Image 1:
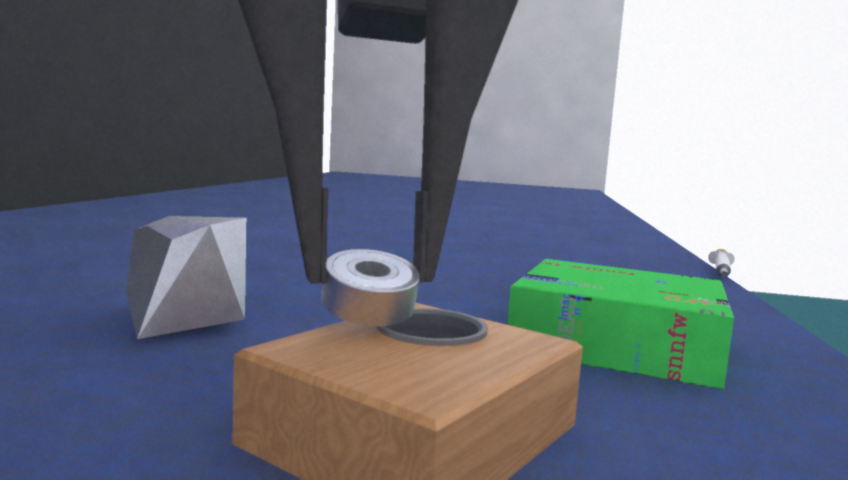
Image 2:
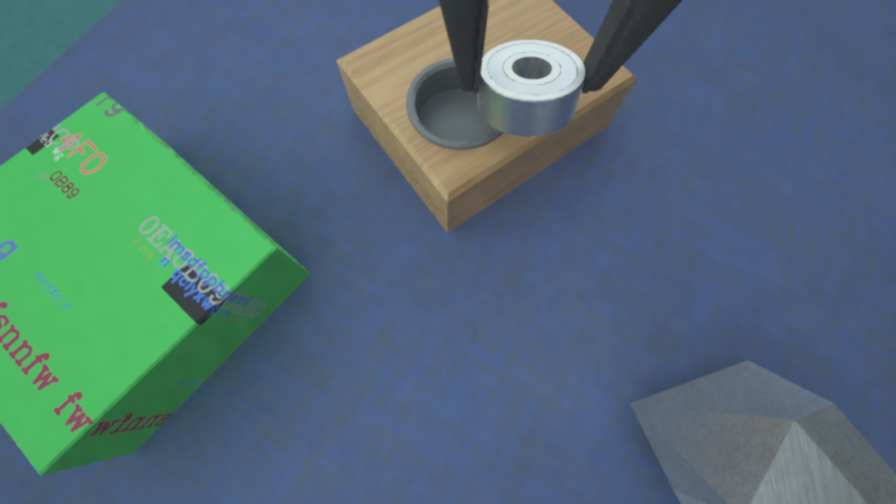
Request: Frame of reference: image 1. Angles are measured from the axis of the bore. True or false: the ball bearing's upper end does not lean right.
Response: false
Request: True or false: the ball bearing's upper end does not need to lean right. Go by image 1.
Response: true
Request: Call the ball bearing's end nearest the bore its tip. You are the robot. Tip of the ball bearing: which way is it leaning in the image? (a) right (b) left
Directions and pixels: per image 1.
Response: b
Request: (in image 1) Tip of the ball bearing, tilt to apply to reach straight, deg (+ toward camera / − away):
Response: 13°
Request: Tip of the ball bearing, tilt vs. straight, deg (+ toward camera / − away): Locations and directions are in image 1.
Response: -13°
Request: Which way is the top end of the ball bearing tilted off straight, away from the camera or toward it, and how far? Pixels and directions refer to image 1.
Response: Toward the camera, 13 degrees
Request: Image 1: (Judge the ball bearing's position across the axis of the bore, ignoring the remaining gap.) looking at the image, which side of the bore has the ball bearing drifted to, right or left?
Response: left
